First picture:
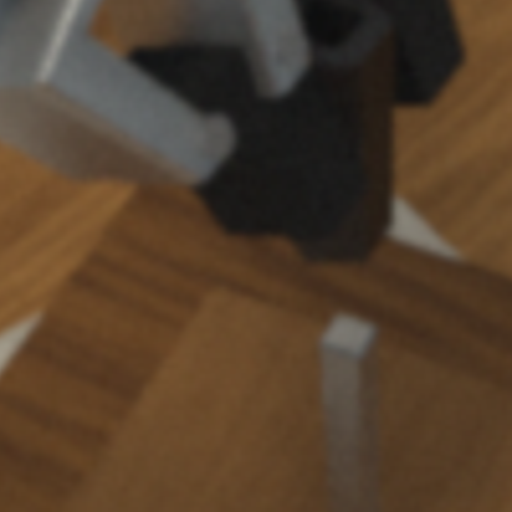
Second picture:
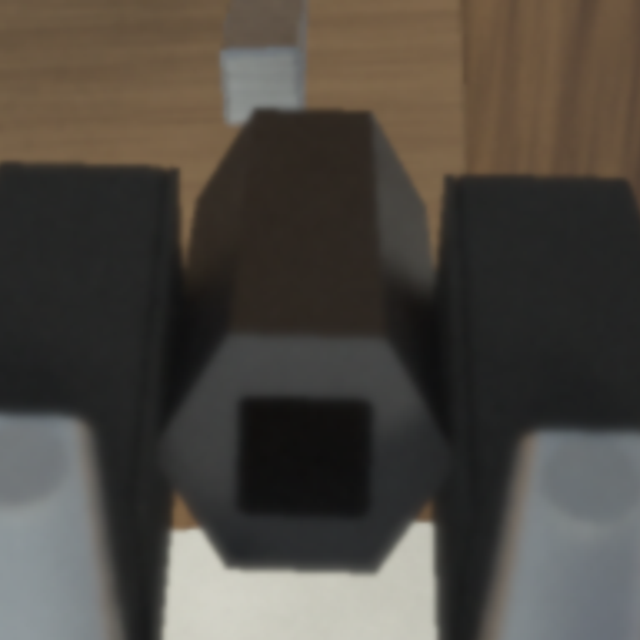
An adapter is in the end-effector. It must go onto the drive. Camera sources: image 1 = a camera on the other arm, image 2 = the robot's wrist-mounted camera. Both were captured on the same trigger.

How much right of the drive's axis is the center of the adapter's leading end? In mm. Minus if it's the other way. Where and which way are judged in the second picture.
4
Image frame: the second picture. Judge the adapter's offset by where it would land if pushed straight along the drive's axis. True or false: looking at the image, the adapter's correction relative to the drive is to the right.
False
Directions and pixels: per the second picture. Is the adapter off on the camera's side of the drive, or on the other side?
the camera's side
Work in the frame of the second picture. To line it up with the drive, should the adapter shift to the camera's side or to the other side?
the other side
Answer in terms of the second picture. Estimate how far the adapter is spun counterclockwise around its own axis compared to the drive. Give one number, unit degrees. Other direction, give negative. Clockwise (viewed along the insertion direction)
-4
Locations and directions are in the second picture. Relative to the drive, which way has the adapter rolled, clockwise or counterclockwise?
Clockwise
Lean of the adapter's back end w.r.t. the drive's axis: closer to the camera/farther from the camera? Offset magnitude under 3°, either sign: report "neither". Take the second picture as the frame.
neither
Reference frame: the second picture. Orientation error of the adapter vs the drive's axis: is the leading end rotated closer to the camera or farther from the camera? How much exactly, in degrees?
0°
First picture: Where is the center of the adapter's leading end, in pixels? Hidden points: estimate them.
x=336, y=226
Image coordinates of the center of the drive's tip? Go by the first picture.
x=348, y=333
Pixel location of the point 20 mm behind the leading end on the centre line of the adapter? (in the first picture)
x=330, y=109
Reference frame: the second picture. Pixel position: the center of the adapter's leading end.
x=310, y=201
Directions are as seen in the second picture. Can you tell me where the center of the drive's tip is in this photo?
x=262, y=88
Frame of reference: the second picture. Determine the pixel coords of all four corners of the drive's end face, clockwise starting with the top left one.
x=226, y=57, x=294, y=54, x=297, y=119, x=230, y=122
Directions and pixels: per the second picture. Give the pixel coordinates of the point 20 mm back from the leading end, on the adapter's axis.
x=307, y=339
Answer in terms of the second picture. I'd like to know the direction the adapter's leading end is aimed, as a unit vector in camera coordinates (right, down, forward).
[0.03, -0.33, 0.94]
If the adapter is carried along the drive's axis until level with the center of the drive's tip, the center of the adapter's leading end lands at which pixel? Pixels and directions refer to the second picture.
x=314, y=76
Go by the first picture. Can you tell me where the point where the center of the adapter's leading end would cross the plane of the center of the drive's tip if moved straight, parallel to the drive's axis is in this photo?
x=341, y=356
